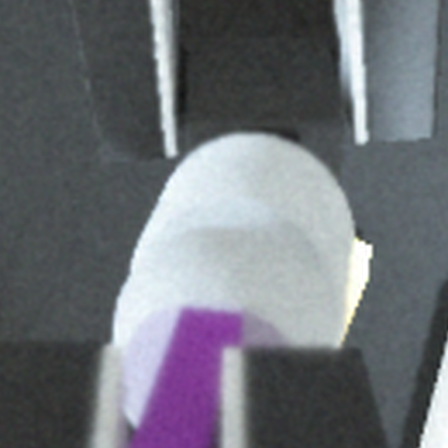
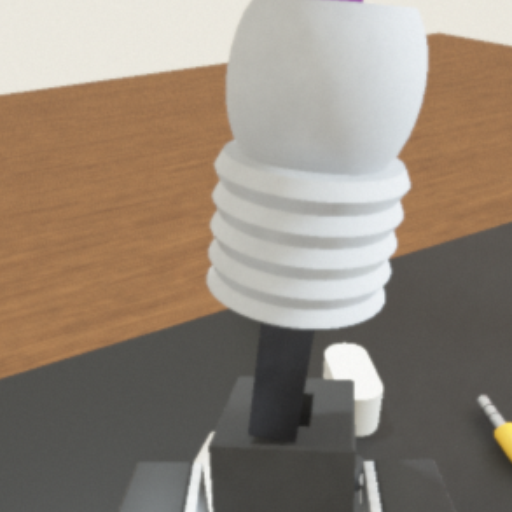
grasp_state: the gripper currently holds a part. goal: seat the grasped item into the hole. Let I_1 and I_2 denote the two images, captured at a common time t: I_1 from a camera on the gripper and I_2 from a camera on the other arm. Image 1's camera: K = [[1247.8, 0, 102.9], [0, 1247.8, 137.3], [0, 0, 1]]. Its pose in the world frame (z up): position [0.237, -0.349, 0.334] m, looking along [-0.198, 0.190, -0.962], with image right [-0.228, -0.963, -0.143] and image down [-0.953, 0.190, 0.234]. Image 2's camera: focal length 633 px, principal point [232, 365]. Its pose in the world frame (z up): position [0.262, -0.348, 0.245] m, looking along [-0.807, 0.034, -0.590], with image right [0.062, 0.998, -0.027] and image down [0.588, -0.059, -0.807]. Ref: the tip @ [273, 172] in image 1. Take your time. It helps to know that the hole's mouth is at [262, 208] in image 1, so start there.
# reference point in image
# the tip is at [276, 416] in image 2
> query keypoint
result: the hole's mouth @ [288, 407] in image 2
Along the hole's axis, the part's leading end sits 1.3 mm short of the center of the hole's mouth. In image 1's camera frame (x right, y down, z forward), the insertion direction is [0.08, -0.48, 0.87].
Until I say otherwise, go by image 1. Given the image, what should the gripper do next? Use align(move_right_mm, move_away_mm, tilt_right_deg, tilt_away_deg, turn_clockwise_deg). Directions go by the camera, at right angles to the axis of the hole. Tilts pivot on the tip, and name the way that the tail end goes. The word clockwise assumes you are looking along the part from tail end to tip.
align(-1.6, 5.7, 8, 9, 0)
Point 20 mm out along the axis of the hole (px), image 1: [268, 306]
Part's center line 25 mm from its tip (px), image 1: [246, 264]
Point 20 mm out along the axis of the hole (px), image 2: [286, 268]
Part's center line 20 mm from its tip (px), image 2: [296, 277]
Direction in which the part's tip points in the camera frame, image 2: [-0.08, 0.86, 0.50]
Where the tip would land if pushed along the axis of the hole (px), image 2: [276, 425]
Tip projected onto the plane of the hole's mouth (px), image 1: [272, 167]
